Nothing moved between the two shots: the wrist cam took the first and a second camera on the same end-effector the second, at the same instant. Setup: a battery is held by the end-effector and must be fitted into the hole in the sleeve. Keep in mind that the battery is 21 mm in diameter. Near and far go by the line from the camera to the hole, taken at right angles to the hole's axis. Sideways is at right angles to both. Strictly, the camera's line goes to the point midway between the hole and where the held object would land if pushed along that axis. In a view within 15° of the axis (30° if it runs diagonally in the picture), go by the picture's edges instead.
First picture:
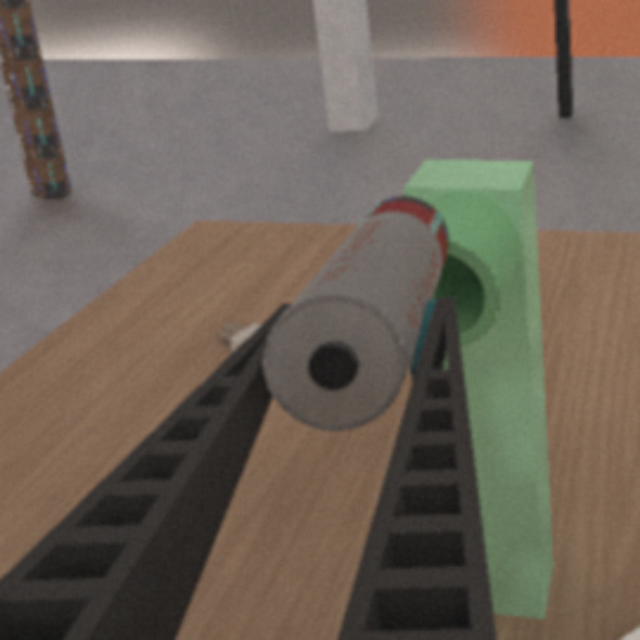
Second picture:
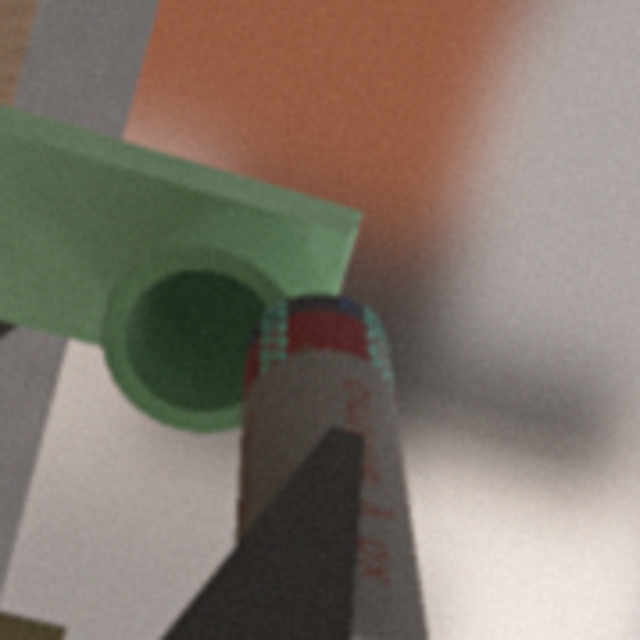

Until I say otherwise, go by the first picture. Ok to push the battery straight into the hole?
No. Tilt the battery's tail end 2 deg left and 15 deg away from the camera, pivoting on its tip. Move the battery 14 mm right and 12 mm away from the camera. Then push it straight in.
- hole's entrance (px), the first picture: (439, 294)
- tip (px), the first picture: (404, 239)
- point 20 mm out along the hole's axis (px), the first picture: (414, 341)
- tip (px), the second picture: (317, 352)
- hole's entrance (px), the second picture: (201, 341)
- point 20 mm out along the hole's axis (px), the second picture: (170, 385)
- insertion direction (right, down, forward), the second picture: [-0.08, -0.20, 0.98]
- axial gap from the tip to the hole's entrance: 6 mm
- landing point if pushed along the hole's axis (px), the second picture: (322, 341)
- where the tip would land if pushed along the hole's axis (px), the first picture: (411, 228)
